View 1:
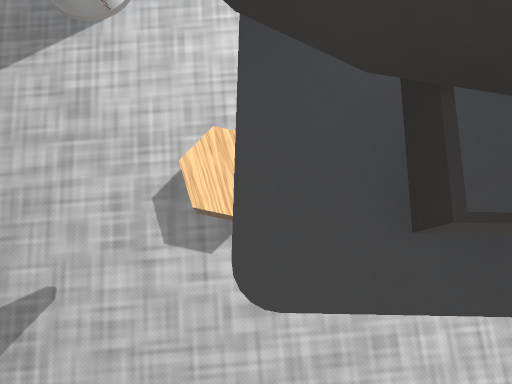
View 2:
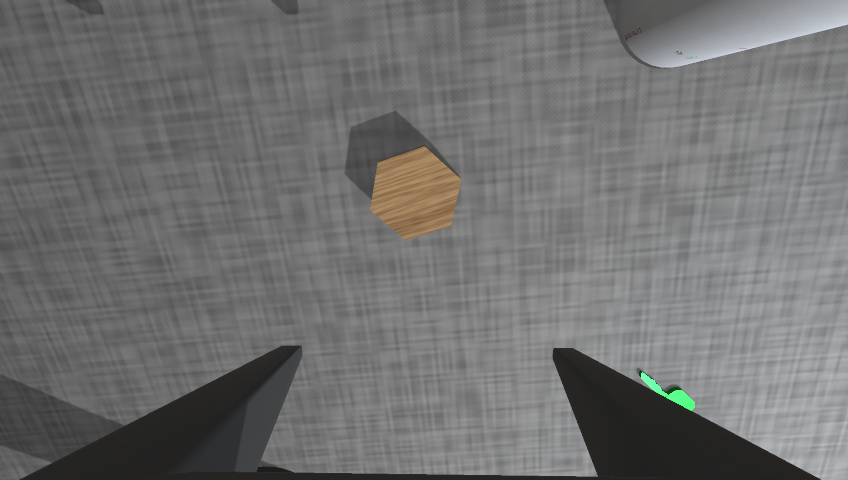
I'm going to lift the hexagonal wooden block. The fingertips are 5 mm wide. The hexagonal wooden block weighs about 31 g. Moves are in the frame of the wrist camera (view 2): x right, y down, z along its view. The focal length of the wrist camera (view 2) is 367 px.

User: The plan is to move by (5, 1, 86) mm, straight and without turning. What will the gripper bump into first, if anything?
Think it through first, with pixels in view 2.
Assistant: Path of the gripper's tip: (427, 351) to (434, 308)
Height above the table: 138 mm to 56 mm
Nothing is in the way.
Answer: Nothing
